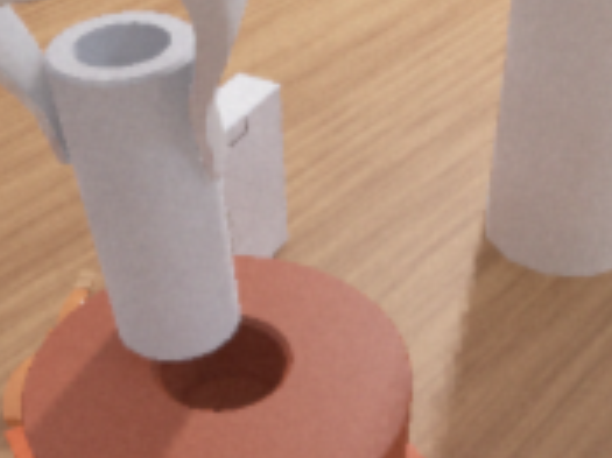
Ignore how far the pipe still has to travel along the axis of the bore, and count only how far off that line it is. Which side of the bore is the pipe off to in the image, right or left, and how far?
Left, 10 mm
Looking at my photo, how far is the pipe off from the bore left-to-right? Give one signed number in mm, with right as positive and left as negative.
-10 mm
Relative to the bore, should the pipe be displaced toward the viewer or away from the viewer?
Toward the viewer
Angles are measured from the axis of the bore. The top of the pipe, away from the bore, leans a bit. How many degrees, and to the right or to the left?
2° to the left
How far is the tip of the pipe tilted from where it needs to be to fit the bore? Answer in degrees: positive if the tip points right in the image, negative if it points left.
+2°
